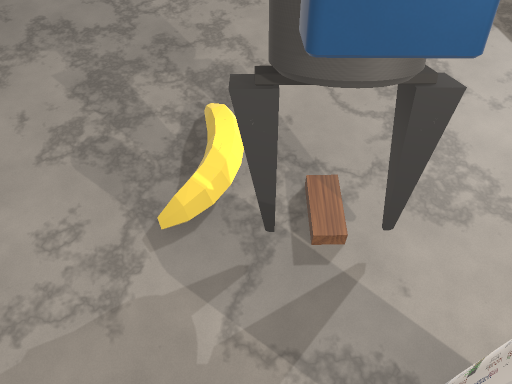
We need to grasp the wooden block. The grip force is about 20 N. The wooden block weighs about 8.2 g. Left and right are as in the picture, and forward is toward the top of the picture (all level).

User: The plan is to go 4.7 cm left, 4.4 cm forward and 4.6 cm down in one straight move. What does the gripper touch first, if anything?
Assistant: The table
